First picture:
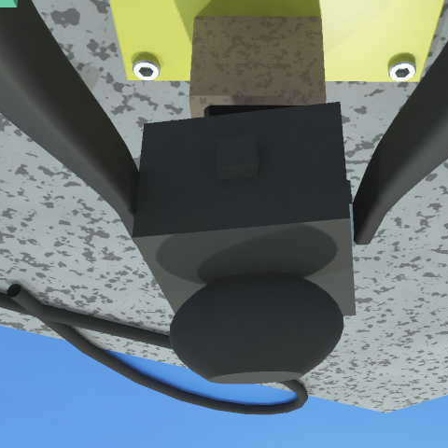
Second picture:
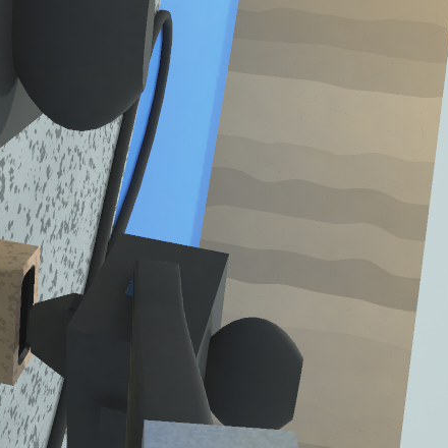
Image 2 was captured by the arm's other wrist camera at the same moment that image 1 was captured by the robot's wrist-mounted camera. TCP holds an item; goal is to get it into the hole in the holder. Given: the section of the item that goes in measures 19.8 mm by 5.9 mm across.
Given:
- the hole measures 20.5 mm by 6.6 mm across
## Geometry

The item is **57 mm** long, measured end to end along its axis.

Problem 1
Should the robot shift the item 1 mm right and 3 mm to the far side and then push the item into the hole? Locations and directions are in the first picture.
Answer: Not yet. Swing the item's back end 3° to the far side, pivoting on its tip. Roll it 9° clockwise, as seen from its back end. Then make that move, and push it straight in.

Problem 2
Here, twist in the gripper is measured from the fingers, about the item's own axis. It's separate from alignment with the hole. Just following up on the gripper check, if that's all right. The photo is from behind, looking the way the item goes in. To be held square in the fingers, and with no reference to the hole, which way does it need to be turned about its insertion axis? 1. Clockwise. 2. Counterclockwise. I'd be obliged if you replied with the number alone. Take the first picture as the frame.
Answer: 1

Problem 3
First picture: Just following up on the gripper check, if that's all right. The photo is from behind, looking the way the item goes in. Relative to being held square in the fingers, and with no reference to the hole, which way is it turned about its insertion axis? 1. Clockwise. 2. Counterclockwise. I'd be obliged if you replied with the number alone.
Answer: 2

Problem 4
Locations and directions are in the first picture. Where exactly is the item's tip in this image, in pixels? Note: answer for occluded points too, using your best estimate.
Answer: (254, 118)

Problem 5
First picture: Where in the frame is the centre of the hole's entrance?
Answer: (257, 118)

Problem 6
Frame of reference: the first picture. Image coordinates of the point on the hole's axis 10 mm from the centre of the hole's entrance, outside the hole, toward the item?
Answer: (257, 157)

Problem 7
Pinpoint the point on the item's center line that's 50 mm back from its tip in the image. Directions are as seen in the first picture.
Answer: (255, 340)

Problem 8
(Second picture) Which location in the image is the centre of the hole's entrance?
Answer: (26, 315)

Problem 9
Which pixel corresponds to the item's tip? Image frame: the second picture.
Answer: (33, 328)

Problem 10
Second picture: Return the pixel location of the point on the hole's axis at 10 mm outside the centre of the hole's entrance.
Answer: (70, 323)

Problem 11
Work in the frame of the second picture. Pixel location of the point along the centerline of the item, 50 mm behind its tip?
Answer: (264, 381)

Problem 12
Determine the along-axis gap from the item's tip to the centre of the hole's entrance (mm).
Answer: 3 mm

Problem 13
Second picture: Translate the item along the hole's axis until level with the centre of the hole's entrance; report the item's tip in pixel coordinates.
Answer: (20, 325)

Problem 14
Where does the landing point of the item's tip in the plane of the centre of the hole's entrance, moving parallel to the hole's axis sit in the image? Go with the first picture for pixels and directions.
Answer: (254, 107)

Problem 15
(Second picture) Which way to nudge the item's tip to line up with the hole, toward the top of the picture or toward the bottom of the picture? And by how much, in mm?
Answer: Up, 2 mm

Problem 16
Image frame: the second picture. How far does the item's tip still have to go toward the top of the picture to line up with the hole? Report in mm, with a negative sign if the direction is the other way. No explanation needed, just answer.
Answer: +2
